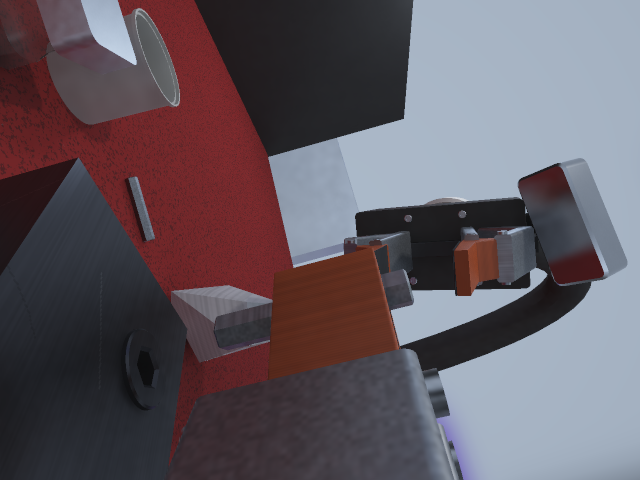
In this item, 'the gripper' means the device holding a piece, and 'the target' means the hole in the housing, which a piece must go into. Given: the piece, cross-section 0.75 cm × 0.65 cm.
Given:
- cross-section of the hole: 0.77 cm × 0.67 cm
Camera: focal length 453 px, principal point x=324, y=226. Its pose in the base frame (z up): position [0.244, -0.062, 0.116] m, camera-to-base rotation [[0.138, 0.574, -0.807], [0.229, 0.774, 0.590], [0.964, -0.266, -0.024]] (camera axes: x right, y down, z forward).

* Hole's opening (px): x=148, y=367
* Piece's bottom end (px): x=220, y=333
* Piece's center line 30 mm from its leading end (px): x=361, y=298
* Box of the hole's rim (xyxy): [139, 349, 157, 384]
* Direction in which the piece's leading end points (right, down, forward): [-0.96, 0.26, 0.11]
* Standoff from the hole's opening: 14.7 mm
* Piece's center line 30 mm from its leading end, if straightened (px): x=360, y=295
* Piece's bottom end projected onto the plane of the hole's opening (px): x=152, y=352
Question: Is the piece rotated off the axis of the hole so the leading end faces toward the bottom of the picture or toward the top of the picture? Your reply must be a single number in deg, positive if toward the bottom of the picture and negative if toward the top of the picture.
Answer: -1
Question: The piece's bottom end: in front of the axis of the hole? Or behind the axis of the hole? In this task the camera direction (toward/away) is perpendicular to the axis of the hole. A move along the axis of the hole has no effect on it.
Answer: Behind
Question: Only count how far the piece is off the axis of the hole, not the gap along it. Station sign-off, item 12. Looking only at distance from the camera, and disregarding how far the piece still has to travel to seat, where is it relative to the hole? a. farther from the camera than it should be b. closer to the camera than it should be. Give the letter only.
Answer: a
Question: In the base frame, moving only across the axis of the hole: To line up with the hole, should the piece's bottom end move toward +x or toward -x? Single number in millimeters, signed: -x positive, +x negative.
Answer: -3.8
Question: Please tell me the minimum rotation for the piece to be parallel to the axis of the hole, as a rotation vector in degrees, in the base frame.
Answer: [-2, -4, 0]
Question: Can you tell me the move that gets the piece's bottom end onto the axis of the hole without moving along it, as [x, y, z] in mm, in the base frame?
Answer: [3.8, -0.1, 0.0]
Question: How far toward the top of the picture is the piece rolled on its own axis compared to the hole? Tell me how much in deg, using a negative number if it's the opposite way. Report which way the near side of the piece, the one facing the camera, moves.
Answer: 0
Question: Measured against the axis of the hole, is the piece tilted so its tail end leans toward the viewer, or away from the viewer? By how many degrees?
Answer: Toward, 5 deg
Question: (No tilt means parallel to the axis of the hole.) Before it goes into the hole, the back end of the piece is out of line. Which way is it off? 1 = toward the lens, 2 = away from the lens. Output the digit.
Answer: 1
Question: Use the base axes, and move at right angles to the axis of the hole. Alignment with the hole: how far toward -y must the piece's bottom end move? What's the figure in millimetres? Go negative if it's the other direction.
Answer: 0.1
